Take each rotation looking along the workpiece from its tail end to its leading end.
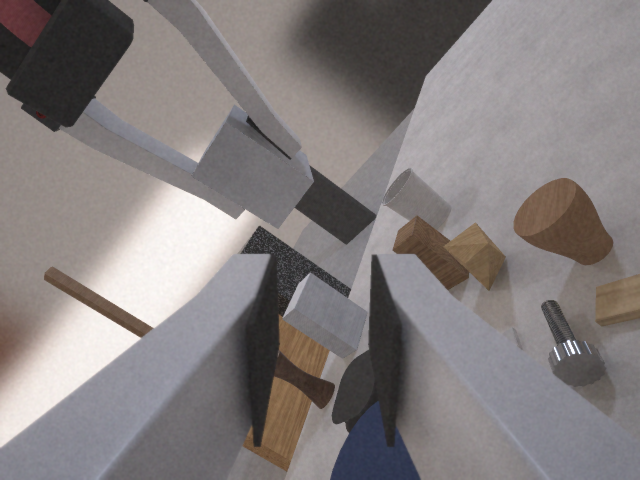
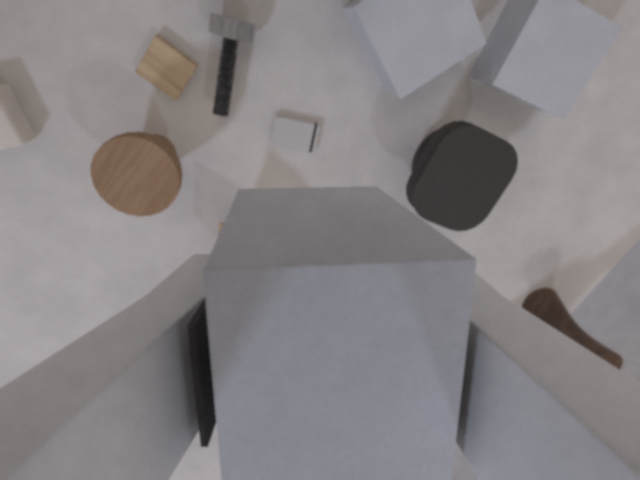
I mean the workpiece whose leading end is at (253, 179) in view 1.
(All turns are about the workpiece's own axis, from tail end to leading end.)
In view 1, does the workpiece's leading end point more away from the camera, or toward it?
Toward

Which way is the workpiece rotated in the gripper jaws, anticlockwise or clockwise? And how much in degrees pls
7° clockwise
